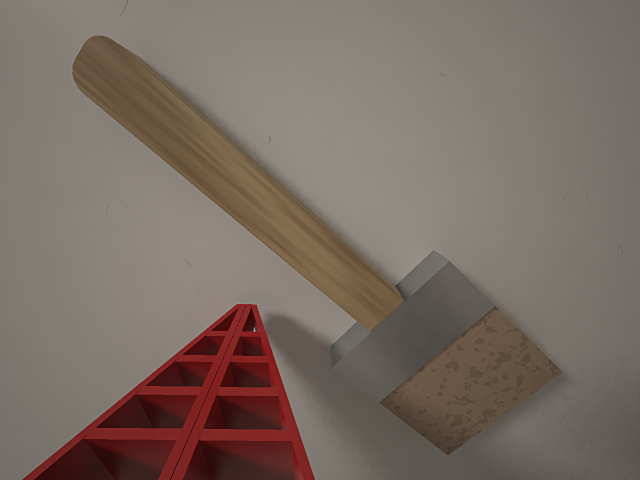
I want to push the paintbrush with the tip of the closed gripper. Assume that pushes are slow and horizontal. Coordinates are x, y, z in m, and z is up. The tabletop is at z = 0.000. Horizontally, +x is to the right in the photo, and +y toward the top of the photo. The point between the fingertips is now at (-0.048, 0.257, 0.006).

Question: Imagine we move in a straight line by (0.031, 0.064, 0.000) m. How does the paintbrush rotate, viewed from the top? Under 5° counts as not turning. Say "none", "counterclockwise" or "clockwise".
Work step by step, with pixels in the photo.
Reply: The push goes from (248, 314) to (328, 142).
In the photo, it goes mostly up.
The center of mass is at (380, 305).
The push's line passes left of the center of mass.
Pushing up, left of the center of mass, turns it clockwise.
Answer: clockwise
